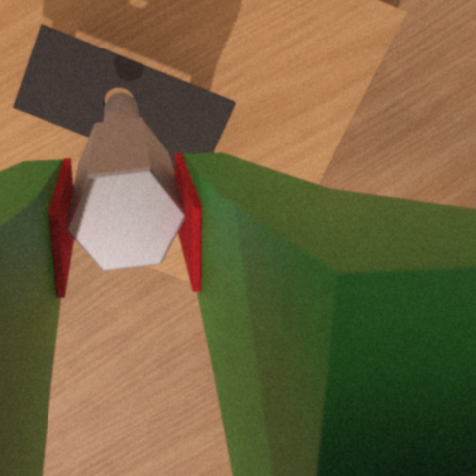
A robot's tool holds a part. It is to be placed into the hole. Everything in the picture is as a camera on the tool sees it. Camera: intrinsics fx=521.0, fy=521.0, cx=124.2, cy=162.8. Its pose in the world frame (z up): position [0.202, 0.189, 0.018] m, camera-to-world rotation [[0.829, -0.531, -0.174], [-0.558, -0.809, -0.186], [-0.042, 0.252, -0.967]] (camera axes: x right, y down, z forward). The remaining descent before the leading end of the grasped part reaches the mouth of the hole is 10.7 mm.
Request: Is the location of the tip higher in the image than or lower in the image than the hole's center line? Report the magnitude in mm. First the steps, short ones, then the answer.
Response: Tip at (120, 108), hole at (118, 103)
Gap along the axis ≈ 10.7 mm
Pushed straight in, it lands at (122, 102)
Its miss has a component of 0.4 px toward the top of the picture
Scale that way ≈ 3.18 px/mm
Offset = 0.4 / 3.18 = 0.1 mm
Final answer: 0.1 mm higher
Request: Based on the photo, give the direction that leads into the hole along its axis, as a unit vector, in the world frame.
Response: [0.00, 0.00, -1.00]
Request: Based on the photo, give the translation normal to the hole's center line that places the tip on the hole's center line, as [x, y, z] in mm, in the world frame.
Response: [-1.1, 0.6, 0.0]
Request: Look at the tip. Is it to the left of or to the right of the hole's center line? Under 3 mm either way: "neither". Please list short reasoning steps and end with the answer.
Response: Tip at (120, 108), hole at (118, 103)
Gap along the axis ≈ 10.7 mm
Pushed straight in, it lands at (122, 102)
Its miss has a component of 3.8 px to the right
Scale that way ≈ 3.19 px/mm
Offset = 3.8 / 3.19 = 1.2 mm
Final answer: neither
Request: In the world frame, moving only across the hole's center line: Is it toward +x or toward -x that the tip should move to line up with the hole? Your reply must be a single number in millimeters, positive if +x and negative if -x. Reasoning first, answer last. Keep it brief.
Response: Move to the right ≈ -1.2 mm, along [0.83, -0.56, 0.00]
Move toward the bottom of the picture ≈ 0.1 mm, along [-0.56, -0.83, 0.00]
x: -1.2 × 0.83 + 0.1 × -0.56 = -1.1 mm
Final answer: -1.1
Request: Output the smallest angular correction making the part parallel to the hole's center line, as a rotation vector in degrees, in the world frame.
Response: [-6, 0, 0]
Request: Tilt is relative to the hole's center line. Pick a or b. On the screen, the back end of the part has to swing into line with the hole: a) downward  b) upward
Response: b
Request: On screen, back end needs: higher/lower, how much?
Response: Higher, 4°
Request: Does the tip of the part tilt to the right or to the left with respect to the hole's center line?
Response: Left
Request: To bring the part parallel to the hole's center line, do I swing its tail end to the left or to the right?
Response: Left
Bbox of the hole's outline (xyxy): [103, 87, 134, 118]
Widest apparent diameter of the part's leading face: 28 px
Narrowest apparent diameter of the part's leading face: 27 px
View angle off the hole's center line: 9 degrees
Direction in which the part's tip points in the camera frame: [-0.02, -0.33, 0.95]
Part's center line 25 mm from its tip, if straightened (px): (116, 123)
